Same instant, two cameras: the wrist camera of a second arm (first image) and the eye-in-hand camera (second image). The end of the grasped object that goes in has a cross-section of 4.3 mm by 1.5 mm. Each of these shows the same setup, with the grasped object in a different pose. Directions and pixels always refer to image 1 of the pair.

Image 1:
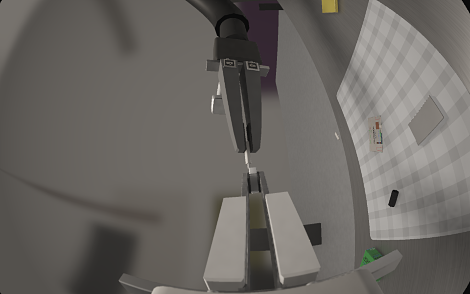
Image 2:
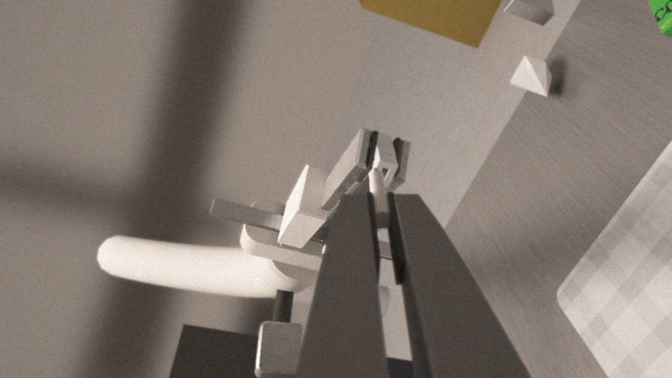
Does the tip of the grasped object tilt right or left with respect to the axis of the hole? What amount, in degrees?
0.0°
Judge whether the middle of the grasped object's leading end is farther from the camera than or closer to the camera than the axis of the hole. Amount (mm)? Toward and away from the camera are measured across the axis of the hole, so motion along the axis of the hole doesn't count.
farther, 1 mm
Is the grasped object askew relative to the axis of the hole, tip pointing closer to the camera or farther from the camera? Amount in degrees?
0.0°
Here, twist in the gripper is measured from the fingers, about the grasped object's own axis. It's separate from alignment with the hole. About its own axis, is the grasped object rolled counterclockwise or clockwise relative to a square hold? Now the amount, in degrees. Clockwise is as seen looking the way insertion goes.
0.0°
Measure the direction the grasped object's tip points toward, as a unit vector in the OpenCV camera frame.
[0.06, 0.92, -0.39]

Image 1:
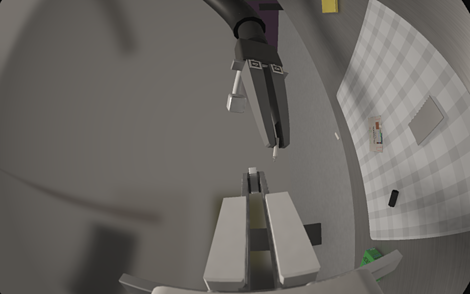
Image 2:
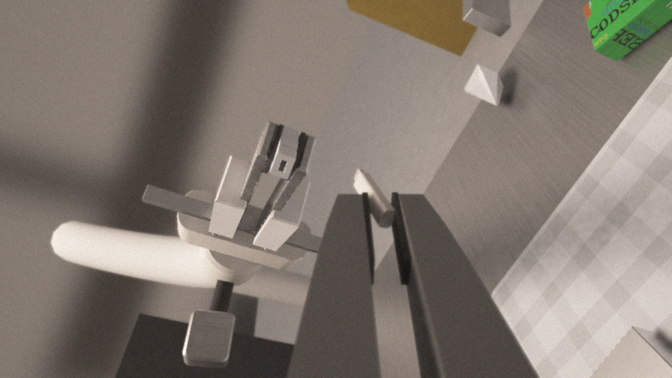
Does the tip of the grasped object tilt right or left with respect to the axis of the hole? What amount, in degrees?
left, 14.7°
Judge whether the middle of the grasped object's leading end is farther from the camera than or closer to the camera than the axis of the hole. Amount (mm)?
farther, 15 mm
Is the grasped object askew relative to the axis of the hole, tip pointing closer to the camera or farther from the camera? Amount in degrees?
closer, 8.0°
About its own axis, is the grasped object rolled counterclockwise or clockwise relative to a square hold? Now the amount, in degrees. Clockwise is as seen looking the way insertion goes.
clockwise, 22.2°
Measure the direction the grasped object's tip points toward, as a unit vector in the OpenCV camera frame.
[-0.22, 0.87, -0.45]

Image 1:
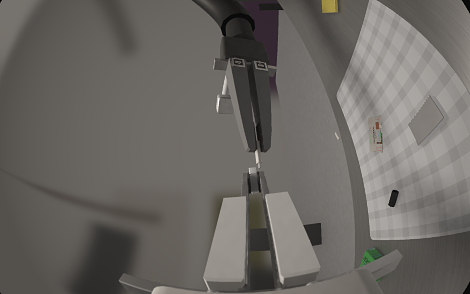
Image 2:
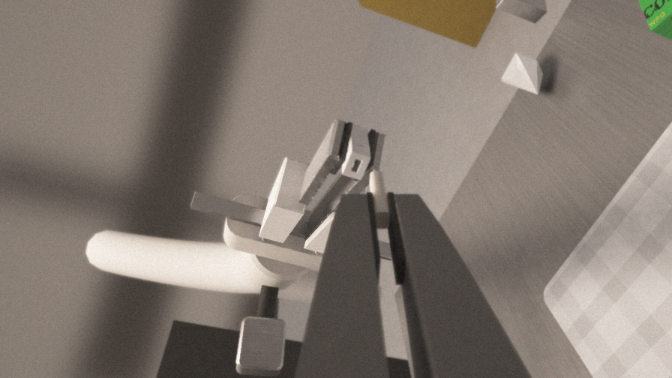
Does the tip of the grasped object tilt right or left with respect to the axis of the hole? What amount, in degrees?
0.0°
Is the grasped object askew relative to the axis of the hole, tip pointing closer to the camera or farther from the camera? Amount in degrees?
0.0°
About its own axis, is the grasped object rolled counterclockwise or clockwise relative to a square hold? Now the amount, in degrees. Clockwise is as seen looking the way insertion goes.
0.0°
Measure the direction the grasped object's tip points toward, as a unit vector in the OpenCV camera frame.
[0.06, 0.92, -0.39]

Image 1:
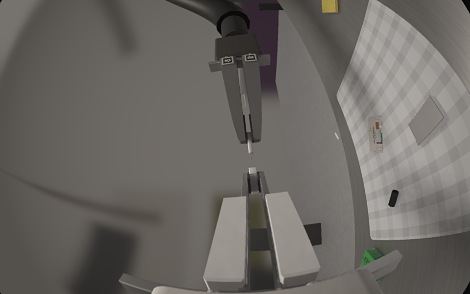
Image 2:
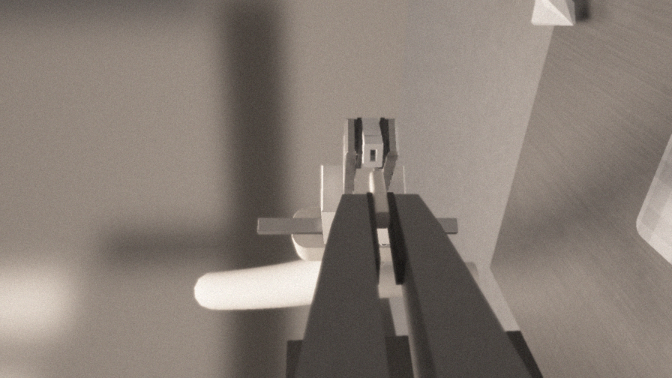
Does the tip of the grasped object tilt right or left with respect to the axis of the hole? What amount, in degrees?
0.0°
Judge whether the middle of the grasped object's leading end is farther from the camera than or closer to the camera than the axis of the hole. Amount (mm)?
0 mm
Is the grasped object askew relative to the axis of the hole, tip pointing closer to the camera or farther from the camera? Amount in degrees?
0.0°
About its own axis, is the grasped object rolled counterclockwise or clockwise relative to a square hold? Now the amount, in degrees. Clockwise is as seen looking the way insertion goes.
0.0°
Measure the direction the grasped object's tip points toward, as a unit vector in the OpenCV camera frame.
[0.06, 0.92, -0.39]

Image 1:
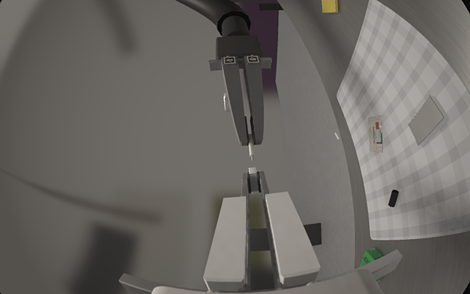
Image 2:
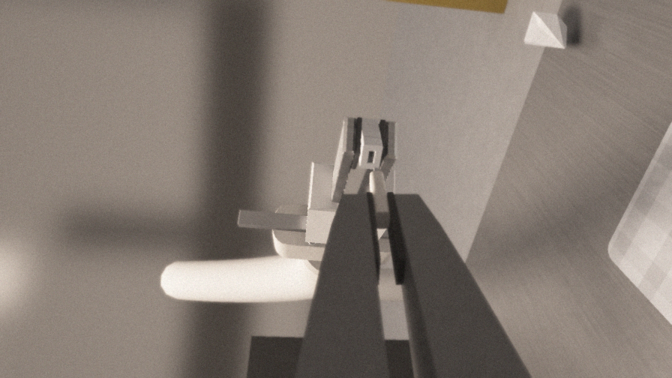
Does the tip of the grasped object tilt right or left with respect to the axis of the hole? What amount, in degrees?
0.0°
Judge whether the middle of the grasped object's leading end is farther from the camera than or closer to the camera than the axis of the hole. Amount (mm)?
closer, 1 mm
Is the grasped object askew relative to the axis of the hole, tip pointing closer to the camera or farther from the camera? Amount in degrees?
0.0°
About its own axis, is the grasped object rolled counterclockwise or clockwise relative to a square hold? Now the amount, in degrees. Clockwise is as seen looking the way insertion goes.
0.0°
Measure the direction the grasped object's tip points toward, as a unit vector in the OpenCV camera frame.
[0.06, 0.92, -0.39]

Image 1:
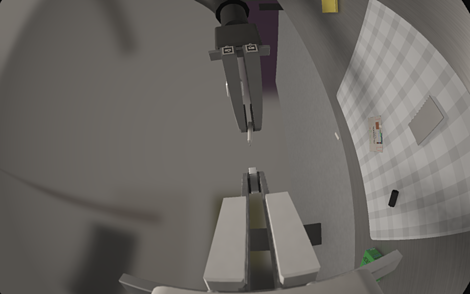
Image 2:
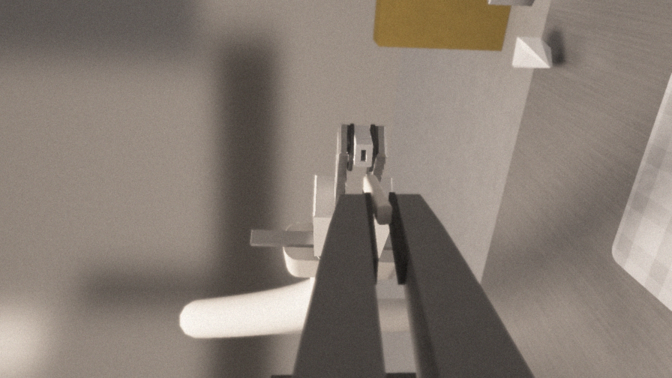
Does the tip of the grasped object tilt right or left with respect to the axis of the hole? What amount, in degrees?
left, 6.5°
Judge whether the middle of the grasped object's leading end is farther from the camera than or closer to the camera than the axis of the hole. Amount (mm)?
farther, 3 mm
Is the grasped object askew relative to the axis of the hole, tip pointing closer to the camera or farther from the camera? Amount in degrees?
closer, 3.2°
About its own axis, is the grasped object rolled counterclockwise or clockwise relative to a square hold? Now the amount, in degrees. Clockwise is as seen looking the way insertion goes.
counterclockwise, 0.2°
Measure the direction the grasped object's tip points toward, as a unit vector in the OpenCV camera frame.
[-0.06, 0.90, -0.42]
